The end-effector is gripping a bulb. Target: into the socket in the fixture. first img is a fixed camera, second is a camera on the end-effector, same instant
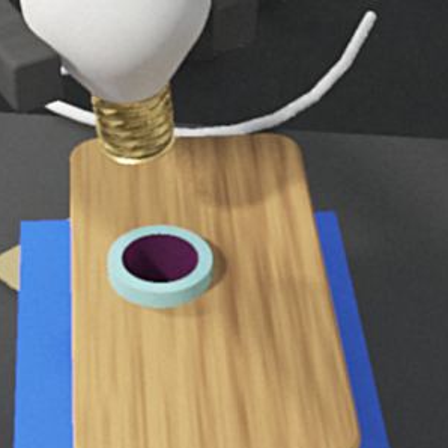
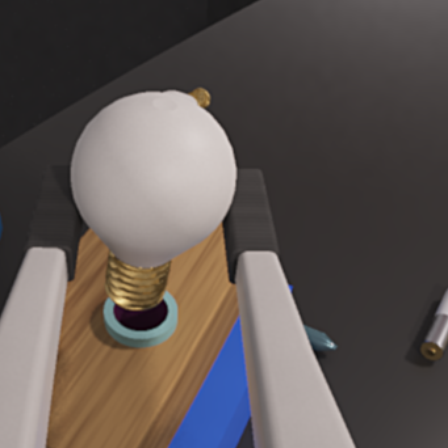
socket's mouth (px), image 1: (160, 258)
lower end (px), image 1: (137, 142)
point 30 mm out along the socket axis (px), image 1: (160, 147)
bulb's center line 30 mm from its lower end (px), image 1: (121, 25)
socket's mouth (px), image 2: (140, 310)
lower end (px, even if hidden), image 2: (134, 289)
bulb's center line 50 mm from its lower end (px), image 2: (159, 135)
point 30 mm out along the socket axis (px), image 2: (140, 240)
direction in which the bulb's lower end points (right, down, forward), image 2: [-0.16, 0.78, 0.60]
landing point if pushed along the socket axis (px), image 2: (135, 340)
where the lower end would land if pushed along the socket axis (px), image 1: (138, 226)

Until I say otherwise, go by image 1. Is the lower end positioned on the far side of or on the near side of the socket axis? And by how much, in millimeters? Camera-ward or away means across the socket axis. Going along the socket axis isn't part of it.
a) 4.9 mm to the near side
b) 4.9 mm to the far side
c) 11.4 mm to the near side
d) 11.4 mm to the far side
d

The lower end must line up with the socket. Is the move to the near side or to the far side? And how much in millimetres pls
near side, 11.4 mm

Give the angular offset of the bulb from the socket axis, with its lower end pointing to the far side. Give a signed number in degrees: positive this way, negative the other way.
3

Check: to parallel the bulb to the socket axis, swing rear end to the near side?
no

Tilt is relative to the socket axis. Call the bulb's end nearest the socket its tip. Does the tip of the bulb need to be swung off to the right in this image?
No.

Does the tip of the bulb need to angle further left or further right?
Further left
